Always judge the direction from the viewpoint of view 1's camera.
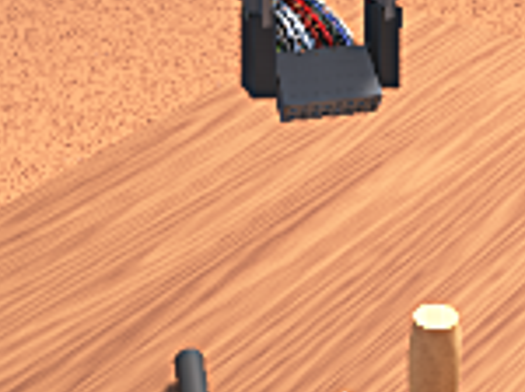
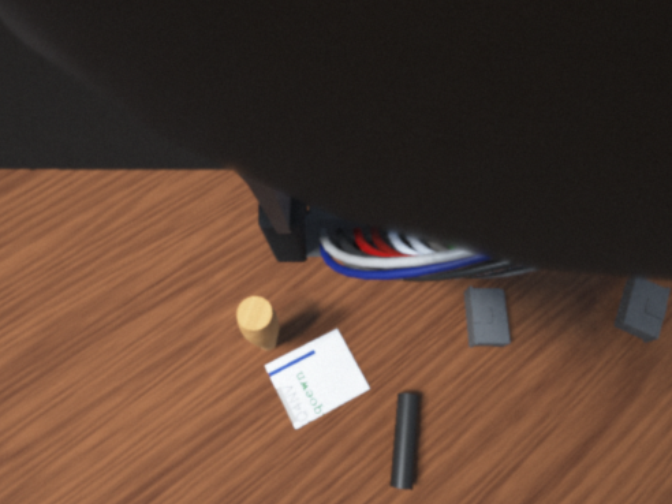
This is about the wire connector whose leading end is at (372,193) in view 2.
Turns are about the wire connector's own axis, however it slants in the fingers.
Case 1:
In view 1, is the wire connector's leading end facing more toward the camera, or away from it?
Toward
